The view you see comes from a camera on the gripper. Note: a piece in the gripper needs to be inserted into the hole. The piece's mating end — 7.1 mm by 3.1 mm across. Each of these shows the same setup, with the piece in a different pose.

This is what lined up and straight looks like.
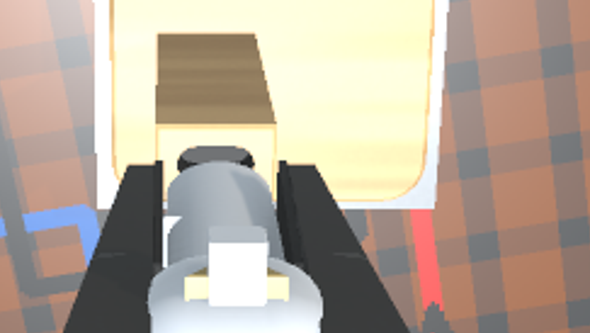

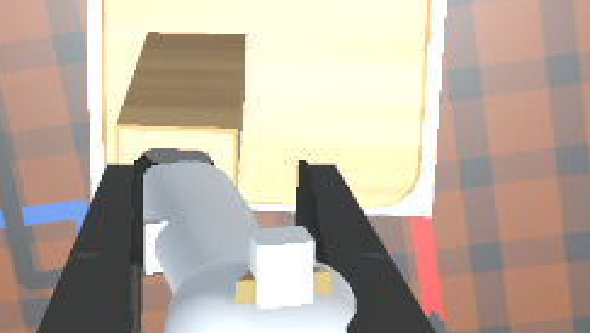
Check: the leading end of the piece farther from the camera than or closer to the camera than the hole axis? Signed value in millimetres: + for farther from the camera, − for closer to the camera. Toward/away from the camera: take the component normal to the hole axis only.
-0.1
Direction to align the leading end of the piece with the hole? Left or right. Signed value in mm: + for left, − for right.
-0.4
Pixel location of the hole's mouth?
[175, 167]
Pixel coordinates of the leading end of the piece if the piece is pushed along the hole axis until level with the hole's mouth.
[172, 165]
